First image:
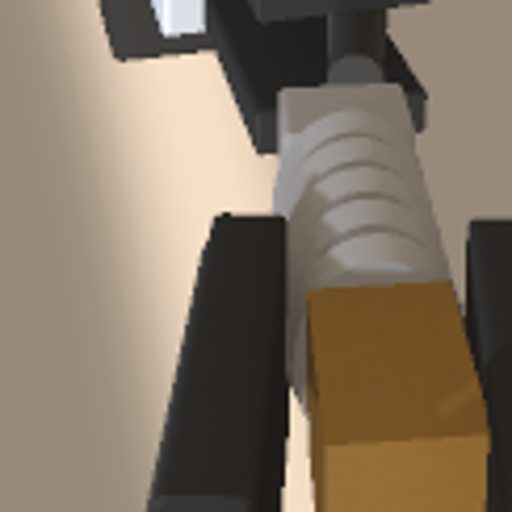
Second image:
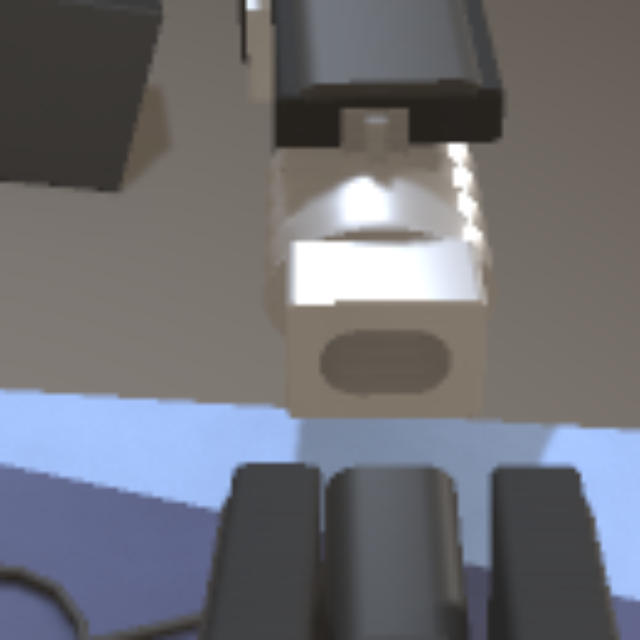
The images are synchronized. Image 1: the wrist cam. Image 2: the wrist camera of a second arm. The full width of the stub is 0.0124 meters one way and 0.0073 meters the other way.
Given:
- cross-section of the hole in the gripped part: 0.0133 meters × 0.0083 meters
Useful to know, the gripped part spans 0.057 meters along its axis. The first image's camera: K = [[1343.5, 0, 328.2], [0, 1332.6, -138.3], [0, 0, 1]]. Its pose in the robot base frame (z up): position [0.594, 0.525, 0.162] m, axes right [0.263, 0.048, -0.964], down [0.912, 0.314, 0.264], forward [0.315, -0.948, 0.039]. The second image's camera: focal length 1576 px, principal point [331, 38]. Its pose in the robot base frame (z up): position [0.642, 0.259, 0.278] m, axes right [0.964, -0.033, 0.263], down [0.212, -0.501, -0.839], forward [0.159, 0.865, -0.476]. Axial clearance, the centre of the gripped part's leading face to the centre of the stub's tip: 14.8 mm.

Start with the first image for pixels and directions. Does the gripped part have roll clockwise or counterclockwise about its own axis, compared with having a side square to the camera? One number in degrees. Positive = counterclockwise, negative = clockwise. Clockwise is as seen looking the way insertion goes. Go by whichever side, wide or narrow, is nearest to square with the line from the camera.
-9
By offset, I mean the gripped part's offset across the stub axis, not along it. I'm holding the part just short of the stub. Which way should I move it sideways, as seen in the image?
Right.
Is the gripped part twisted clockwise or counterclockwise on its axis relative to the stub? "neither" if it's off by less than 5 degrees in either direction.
neither
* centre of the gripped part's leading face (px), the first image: [340, 156]
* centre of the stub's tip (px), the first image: [354, 96]
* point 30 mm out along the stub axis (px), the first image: [350, 230]
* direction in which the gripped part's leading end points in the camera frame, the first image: [-0.09, -0.33, 0.94]
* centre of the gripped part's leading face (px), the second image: [385, 362]
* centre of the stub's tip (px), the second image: [390, 490]
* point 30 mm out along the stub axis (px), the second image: [379, 270]
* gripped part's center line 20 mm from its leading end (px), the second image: [376, 247]
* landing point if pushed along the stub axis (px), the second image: [391, 479]
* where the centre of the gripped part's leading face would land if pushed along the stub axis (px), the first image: [343, 96]
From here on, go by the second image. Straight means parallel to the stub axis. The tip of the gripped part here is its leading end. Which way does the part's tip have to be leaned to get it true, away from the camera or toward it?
Away
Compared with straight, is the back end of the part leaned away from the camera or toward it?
Away from the camera
